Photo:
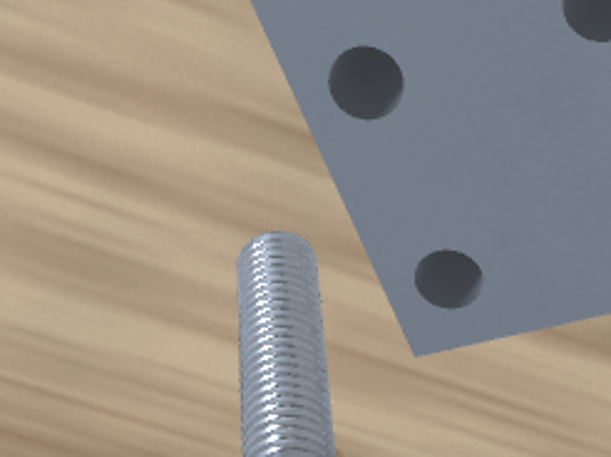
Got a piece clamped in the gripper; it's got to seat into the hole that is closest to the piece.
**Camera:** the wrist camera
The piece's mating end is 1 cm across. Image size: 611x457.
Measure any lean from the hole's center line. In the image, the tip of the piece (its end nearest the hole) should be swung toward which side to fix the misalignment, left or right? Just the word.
right

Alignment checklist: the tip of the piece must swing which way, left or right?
right

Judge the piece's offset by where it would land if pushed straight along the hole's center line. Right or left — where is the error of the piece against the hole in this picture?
Left

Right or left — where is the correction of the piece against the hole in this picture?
Right

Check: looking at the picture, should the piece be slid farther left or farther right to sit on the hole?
Farther right
